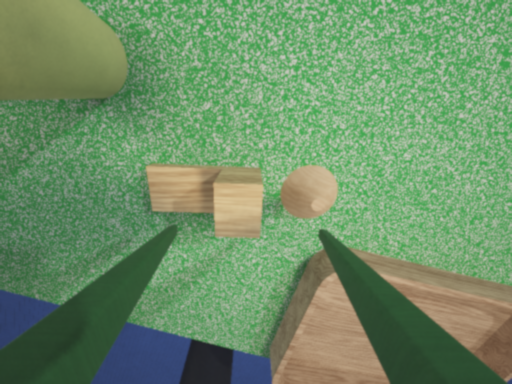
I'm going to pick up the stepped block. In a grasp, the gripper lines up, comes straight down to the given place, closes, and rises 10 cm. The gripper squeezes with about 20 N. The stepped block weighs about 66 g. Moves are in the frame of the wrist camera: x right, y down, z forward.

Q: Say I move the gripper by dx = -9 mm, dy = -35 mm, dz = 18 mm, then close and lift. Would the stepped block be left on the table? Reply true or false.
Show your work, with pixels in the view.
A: Open fingertips: [176, 180] and [300, 185]
Their height above the table: 31 mm
Way in: clear.
The fingers overlap it by 21 mm from their tips.
Width at the pads: 33 mm
Once gripped, the pads press on it head-on.
Weight: about 66 g
Center of mass: [222, 195], 22 mm horizontally from the middle of where it's gripped
The pads can hold that.
Answer: false

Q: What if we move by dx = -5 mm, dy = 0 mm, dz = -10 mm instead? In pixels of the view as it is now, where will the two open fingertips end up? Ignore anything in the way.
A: [164, 231] and [316, 235]

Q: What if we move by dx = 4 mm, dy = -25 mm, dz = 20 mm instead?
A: [193, 192] and [315, 196]

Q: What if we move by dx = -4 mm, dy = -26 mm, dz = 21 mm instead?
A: [182, 191] and [304, 195]

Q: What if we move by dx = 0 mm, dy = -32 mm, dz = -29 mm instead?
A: [156, 180] and [335, 186]

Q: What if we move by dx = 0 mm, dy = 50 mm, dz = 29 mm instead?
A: [191, 282] and [307, 284]

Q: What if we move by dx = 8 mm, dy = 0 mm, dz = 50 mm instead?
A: [206, 219] and [310, 221]

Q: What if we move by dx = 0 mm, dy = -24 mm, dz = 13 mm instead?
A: [184, 193] and [313, 198]

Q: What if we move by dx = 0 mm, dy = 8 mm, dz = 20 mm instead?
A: [187, 233] and [310, 236]
